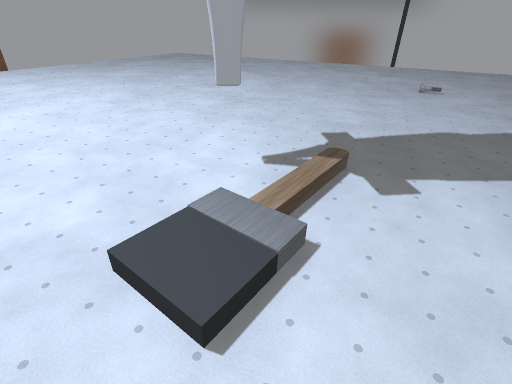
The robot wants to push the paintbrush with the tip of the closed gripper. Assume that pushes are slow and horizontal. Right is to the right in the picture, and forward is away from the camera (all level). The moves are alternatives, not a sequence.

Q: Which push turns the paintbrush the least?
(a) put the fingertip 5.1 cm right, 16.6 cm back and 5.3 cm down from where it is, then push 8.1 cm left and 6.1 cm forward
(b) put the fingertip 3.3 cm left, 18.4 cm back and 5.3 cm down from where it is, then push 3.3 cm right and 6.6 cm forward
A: (b)

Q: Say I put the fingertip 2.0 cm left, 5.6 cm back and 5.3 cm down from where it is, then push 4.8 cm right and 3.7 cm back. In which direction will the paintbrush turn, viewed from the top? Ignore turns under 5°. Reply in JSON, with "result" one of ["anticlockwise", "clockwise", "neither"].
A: {"result": "neither"}

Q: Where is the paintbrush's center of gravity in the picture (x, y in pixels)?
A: [256, 215]

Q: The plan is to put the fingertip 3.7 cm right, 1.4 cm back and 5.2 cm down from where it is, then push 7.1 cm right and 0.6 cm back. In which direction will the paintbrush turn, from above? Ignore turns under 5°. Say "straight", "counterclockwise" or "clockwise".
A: clockwise

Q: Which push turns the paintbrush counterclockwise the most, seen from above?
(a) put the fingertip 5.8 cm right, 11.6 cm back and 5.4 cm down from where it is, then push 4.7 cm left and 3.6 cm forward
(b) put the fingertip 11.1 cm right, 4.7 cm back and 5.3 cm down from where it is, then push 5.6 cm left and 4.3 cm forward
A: (b)

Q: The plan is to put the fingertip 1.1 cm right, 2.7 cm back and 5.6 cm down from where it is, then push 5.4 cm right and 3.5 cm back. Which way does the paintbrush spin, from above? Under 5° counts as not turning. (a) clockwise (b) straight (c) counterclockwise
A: a
